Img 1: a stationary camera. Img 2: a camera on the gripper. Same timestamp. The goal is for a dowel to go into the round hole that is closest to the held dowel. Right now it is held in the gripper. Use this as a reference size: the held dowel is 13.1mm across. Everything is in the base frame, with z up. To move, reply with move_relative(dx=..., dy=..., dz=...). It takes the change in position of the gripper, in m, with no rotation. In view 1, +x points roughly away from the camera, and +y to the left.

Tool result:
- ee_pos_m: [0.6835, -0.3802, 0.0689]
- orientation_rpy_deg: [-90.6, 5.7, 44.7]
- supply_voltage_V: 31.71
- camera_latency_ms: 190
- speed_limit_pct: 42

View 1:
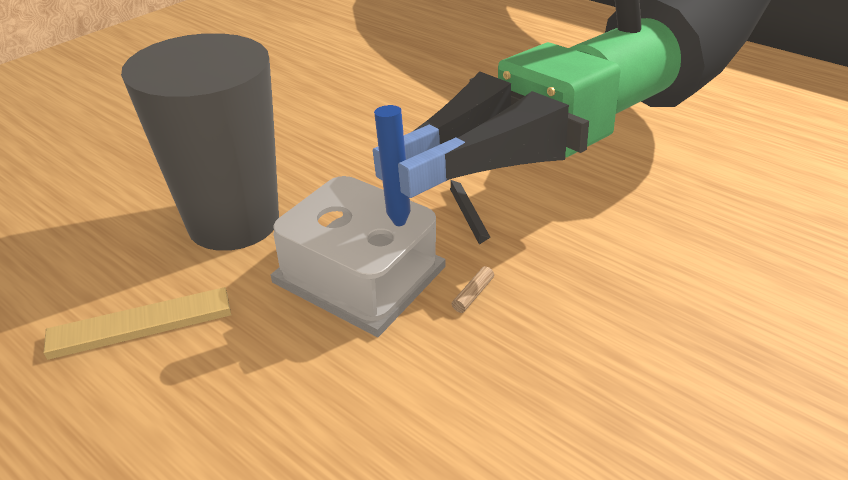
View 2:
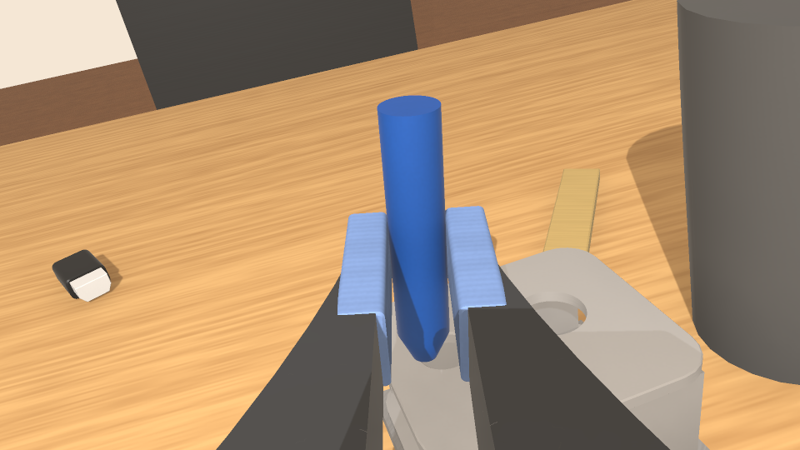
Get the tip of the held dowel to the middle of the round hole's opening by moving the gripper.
move_relative(dx=-0.0035, dy=0.0102, dz=-0.0080)
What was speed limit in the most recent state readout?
42%
